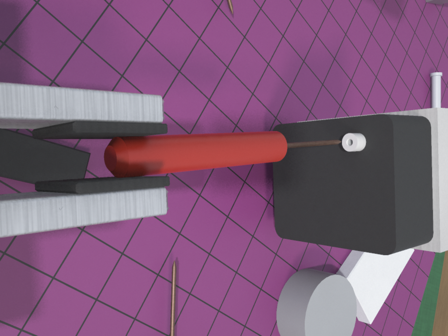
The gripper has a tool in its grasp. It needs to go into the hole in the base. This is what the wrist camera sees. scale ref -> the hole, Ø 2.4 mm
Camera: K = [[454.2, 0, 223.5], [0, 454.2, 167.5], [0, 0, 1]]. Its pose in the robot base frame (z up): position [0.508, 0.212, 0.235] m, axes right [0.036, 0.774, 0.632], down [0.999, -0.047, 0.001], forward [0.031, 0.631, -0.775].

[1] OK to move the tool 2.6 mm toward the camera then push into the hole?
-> No. Tilt the tool's tail end 4.2° away from the camera, pivoting on its tip. Then make that move, and slide it straight in.

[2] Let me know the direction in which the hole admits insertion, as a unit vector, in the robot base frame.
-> [0.00, 1.00, 0.00]

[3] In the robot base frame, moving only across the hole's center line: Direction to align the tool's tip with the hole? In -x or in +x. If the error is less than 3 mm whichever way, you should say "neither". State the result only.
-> neither

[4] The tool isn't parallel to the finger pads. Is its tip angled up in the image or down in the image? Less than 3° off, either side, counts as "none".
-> none

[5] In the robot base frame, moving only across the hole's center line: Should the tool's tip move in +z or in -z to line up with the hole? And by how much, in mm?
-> +z, 2.6 mm

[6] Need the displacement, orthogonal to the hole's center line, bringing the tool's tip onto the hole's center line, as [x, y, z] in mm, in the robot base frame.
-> [0.4, 0.0, 2.6]
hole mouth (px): (349, 142)
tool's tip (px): (340, 141)
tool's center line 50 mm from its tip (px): (252, 148)
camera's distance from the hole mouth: 18.1 cm
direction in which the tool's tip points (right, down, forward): [0.73, -0.08, 0.68]
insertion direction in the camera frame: [0.77, -0.05, 0.63]
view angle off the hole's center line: 35.3°
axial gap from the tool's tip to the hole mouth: 1.9 mm
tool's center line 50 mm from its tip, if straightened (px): (244, 143)
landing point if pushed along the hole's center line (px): (343, 141)
